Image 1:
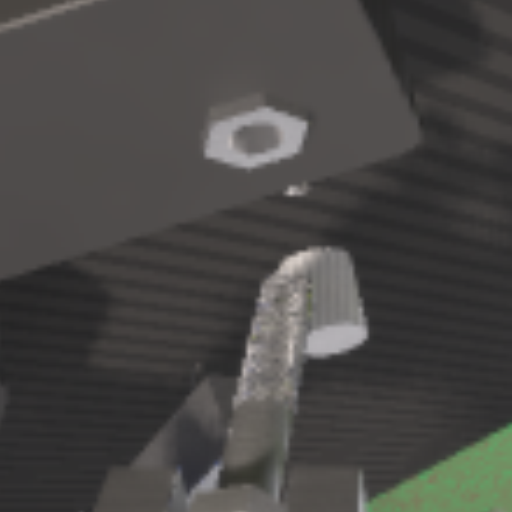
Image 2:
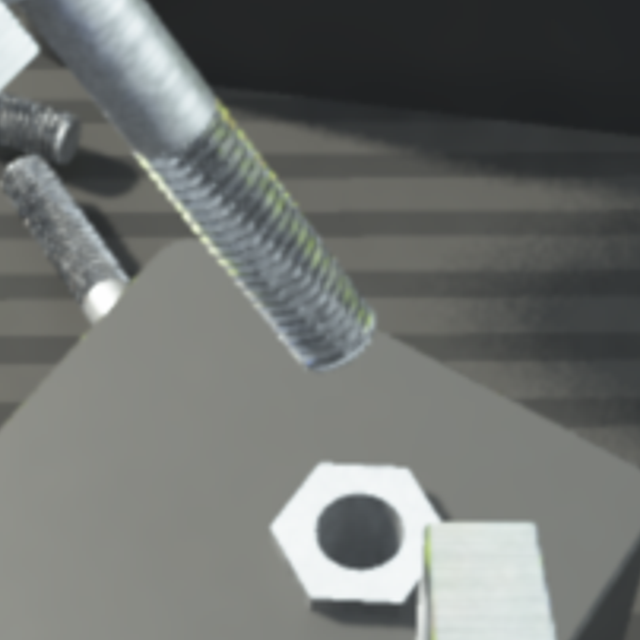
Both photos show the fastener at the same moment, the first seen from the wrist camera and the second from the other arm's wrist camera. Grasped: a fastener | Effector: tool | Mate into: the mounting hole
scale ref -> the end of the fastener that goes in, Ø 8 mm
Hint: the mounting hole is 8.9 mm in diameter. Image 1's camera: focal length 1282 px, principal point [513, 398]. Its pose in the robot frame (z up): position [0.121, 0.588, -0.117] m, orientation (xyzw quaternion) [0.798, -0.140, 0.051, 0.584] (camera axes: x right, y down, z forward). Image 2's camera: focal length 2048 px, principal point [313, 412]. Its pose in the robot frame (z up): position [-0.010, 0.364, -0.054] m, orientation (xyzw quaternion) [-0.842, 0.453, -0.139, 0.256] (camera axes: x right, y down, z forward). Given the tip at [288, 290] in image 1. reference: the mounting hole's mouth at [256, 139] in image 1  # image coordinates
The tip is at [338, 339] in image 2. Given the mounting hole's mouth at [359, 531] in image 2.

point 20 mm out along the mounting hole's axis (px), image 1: [280, 251]
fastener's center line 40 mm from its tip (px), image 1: [247, 490]
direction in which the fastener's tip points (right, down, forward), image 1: [0.00, -0.68, 0.73]
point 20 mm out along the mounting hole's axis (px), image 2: [364, 418]
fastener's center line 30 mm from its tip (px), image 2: [152, 94]
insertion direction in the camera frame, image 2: [0.00, 0.56, 0.83]
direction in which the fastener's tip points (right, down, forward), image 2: [0.49, 0.61, 0.62]
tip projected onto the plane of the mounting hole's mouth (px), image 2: [334, 507]
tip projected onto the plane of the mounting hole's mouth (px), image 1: [253, 126]
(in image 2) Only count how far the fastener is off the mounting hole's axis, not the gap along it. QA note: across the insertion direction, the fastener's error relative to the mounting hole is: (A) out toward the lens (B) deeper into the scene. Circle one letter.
B
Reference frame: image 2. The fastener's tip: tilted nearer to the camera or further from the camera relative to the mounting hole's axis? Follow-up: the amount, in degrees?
nearer, 10 deg
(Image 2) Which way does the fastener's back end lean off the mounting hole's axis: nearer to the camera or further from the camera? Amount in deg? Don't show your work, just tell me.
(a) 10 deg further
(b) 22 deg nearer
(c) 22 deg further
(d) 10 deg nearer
a
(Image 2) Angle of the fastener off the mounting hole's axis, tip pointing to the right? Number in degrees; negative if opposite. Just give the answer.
30
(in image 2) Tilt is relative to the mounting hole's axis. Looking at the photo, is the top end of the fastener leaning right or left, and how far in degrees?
Left, 30°
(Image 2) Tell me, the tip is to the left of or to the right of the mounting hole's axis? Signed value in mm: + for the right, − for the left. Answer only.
-2.6
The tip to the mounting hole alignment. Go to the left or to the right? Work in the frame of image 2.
right
